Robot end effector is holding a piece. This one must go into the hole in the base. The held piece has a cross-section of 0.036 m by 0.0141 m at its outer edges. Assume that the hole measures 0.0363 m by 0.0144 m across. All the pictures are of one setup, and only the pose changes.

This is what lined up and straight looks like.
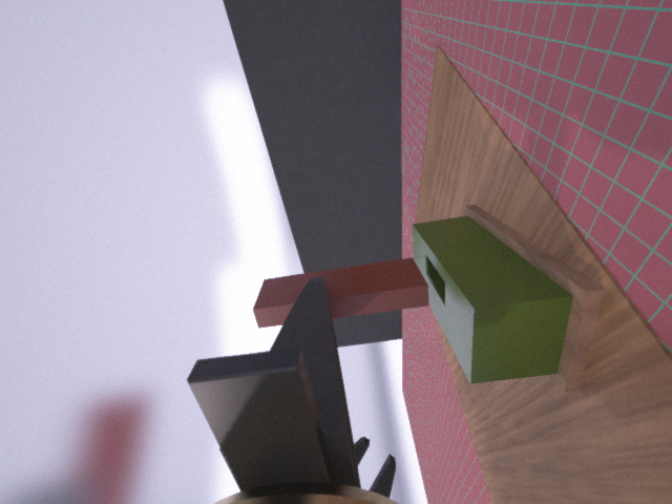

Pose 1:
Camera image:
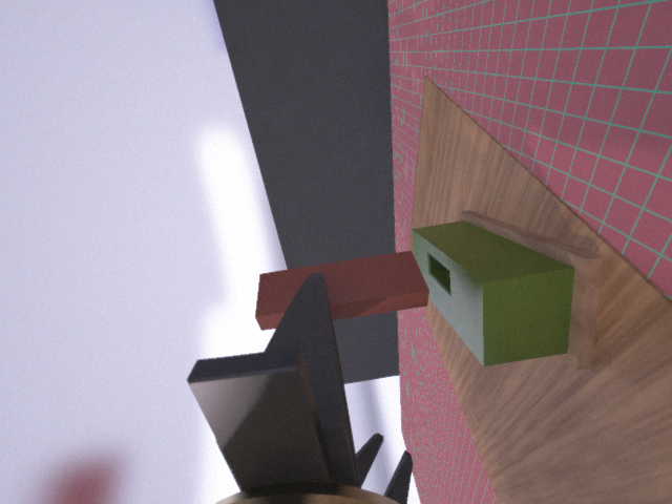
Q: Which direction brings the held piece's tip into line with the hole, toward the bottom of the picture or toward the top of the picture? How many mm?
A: 0.8 mm up

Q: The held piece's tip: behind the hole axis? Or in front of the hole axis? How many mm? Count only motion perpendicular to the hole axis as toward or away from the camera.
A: 2.5 mm in front

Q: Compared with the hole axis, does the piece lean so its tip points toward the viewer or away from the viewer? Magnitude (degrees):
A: 0°

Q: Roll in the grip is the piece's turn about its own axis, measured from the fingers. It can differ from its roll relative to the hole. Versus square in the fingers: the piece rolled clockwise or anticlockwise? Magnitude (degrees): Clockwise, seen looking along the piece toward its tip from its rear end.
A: 16° clockwise

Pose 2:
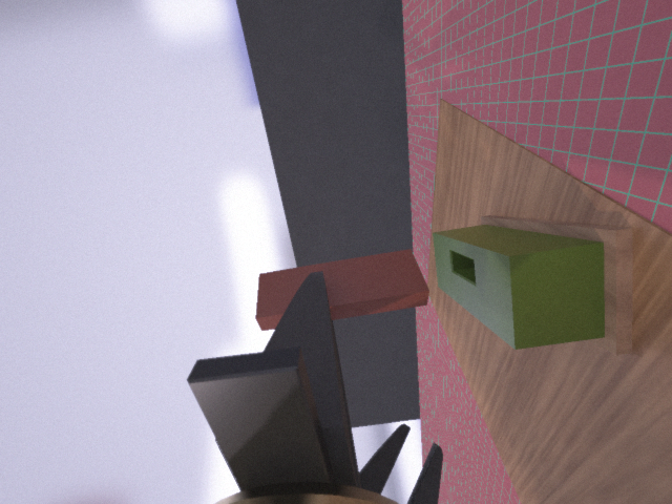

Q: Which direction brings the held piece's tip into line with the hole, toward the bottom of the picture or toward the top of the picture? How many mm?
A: 2.0 mm up

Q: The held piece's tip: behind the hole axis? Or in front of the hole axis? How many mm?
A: 2.3 mm in front

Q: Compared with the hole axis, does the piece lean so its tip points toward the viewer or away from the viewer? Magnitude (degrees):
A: 2° away

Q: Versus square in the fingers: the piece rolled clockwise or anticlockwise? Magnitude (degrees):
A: 19° clockwise

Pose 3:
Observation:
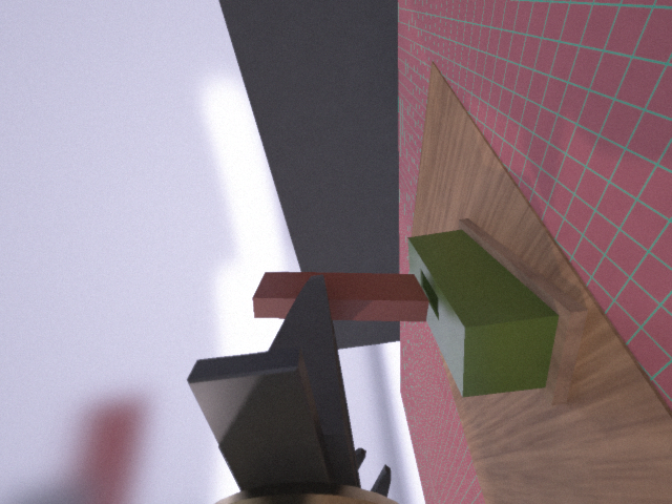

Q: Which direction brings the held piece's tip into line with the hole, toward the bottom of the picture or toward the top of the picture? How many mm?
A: 1.6 mm up

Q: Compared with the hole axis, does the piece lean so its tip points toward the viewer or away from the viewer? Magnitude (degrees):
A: 5° away

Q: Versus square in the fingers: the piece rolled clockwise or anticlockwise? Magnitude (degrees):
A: 3° anticlockwise

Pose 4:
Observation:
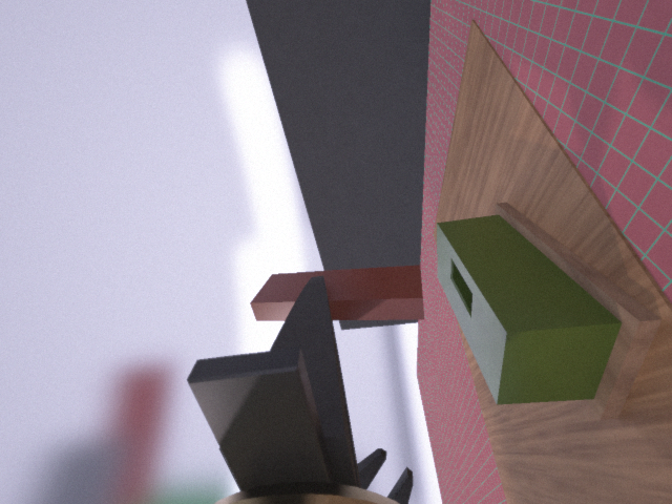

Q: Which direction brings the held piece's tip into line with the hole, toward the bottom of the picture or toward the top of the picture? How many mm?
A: 0.4 mm up

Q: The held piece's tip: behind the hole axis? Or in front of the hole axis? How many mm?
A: 3.1 mm in front

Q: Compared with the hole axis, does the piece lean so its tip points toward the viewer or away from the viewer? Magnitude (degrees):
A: 8° toward

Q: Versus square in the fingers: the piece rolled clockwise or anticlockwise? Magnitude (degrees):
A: 0°

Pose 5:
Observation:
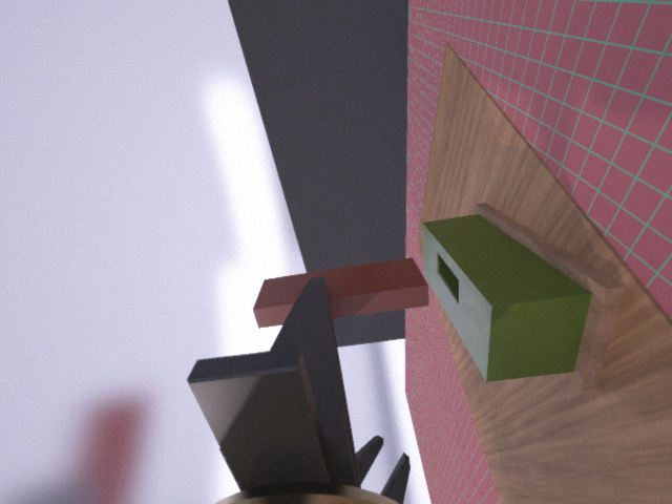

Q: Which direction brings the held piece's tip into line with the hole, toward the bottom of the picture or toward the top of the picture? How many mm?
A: 0.0 mm

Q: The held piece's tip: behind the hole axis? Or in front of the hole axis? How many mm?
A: 0.0 mm

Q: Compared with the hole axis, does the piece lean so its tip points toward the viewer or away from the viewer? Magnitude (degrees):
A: 0°

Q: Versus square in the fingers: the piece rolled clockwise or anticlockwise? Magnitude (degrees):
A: 0°

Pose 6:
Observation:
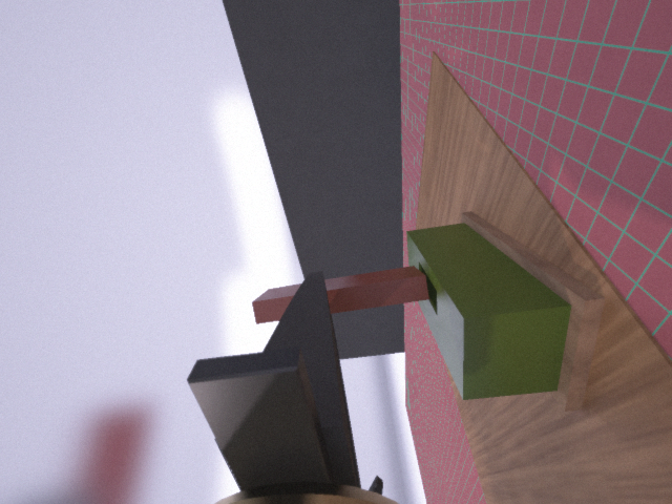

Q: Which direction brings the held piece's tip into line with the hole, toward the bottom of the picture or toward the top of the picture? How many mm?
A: 3.8 mm down

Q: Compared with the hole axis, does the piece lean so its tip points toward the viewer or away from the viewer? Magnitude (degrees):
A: 2° toward

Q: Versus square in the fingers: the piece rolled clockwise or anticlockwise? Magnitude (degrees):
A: 19° anticlockwise

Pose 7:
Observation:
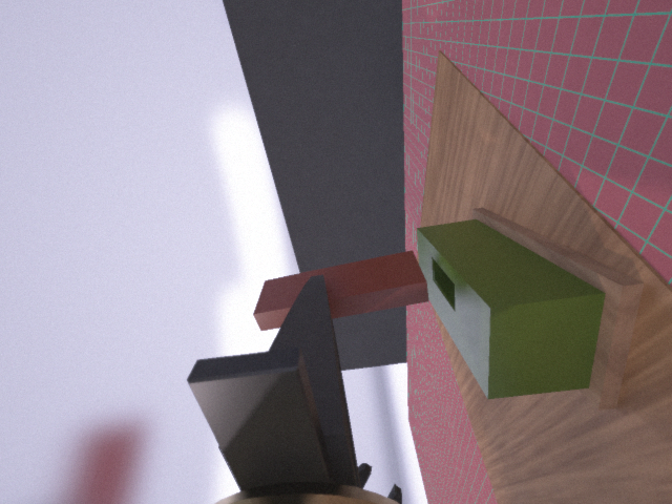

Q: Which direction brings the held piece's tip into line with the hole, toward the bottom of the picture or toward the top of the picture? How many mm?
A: 6.3 mm down

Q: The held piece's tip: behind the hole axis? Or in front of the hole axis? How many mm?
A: 12.0 mm behind

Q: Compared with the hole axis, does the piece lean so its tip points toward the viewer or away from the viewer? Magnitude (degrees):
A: 4° toward

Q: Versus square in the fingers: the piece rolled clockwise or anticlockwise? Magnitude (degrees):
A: 4° clockwise
